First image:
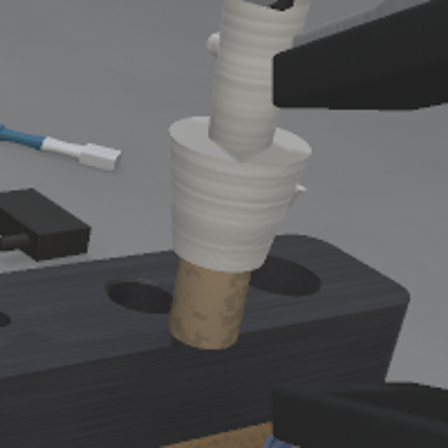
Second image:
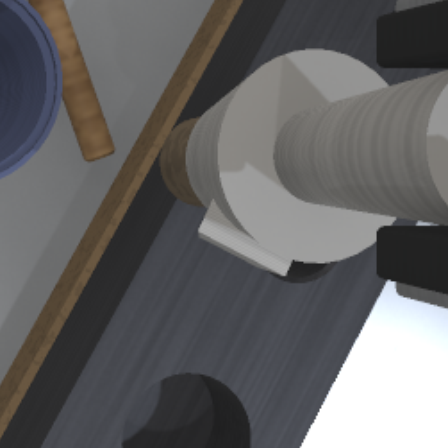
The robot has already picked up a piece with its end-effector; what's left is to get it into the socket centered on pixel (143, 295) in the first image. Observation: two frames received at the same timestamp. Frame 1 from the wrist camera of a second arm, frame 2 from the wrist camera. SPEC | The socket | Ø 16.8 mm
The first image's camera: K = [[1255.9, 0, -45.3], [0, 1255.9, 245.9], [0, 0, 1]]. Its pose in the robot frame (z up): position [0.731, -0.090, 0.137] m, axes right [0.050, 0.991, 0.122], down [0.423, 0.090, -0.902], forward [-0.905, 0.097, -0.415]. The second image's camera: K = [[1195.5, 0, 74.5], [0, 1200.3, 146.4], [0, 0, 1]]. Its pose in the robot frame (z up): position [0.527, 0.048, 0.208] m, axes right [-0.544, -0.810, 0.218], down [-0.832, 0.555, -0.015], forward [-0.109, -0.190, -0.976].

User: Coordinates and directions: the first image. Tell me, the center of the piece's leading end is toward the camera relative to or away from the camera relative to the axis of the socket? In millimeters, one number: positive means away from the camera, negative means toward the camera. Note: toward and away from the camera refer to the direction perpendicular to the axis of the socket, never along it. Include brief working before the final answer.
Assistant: The first image: tip at (202, 333), socket at (143, 295)
The second image: tip at (200, 162), socket at (299, 230)
Let g be the gap along the axis, d the offset away from the first image's camera, and s the offset to the right in the first image
s ≈ 14.8 mm
In the first image it looks -5.5 mm out along the axis: 0.9 g + 0.43 d - 0.01 s = -5.5
In the second image it looks -9.5 mm across the axis (down is positive): 0.91 d + 0.41 s = -9.5
Solving: g = 2.2 mm, d = -17.1 mm
Answer: -17.1
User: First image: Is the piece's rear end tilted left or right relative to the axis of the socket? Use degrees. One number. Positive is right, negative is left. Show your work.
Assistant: Tip at (202, 333)
50 mm back along its center line: (243, 118)
If it were straight, that would be at (252, 119)
The difference has a component of 8.6 px left
At about 5.0 px/mm, that's 8.6 / 5.0 = 1.7 mm
Its rear end leans asin(1.7 / 50) = 2° that way, so its tip points right
Answer: -2
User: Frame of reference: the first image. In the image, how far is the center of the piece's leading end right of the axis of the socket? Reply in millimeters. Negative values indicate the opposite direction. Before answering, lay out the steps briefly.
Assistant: Tip at (202, 333), socket at (143, 295)
Gap along the axis ≈ 2.1 mm
Pushed straight in, it lands at (200, 341)
Its miss has a component of 65.8 px right
Scale that way ≈ 4.44 px/mm
Offset = 65.8 / 4.44 = 14.8 mm
Answer: +14.8
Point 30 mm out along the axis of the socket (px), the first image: (167, 177)
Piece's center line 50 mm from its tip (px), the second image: (333, 155)
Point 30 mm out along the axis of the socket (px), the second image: (377, 241)
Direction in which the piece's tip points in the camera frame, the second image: [-0.25, 0.03, 0.97]
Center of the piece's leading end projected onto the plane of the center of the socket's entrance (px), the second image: (196, 162)
